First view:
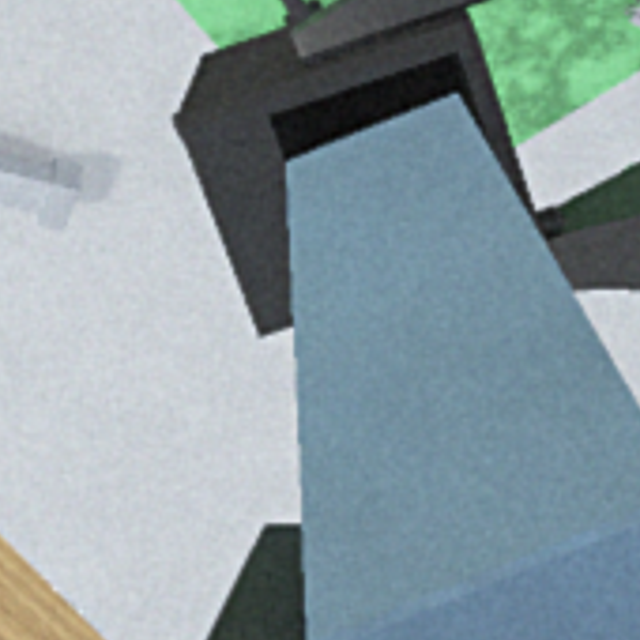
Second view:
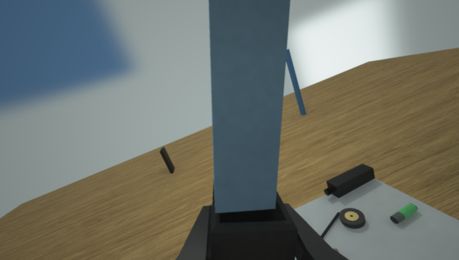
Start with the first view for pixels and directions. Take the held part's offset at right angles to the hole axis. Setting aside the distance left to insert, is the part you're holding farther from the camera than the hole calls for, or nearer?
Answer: Farther
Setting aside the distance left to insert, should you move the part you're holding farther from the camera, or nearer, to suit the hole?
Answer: Nearer
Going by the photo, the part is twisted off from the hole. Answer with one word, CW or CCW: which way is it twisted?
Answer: CCW
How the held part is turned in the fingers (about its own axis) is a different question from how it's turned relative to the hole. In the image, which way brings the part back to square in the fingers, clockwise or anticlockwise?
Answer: clockwise
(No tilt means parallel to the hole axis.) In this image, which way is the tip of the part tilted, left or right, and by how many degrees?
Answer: Left, 2.2 degrees
